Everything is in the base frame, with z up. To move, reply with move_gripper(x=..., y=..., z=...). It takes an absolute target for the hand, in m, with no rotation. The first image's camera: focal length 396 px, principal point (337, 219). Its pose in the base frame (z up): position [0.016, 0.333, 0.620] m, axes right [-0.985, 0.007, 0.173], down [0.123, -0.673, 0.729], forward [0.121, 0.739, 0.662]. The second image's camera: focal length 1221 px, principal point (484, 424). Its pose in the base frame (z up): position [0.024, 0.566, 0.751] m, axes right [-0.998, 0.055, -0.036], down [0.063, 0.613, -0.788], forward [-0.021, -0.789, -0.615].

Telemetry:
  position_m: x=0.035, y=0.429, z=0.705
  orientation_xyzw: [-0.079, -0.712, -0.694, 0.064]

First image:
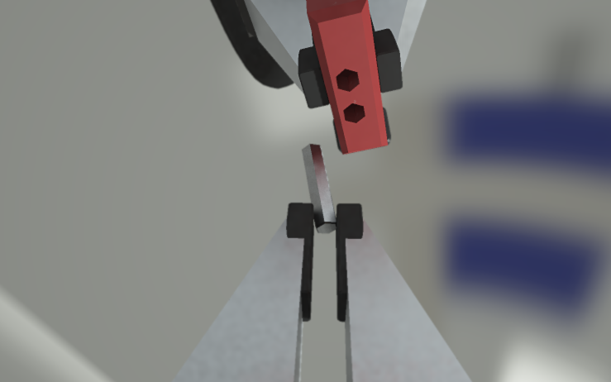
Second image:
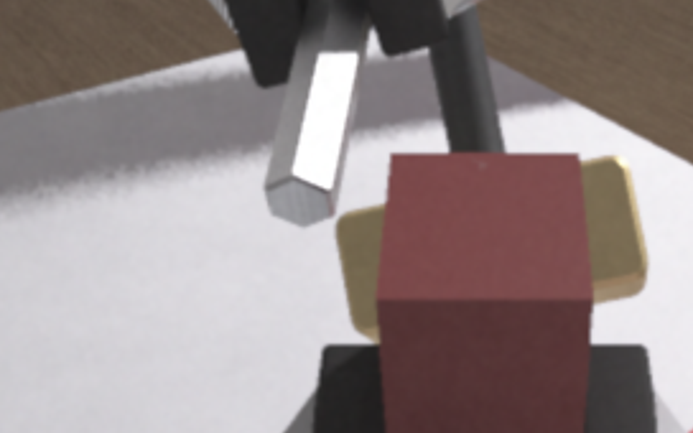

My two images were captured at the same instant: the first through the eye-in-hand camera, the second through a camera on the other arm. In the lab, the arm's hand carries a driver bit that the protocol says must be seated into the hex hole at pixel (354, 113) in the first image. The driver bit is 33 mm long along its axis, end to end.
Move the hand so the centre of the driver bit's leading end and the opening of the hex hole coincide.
move_gripper(x=0.018, y=0.431, z=0.695)
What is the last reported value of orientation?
[-0.079, -0.712, -0.694, 0.064]
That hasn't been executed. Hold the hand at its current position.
move_gripper(x=0.035, y=0.429, z=0.705)
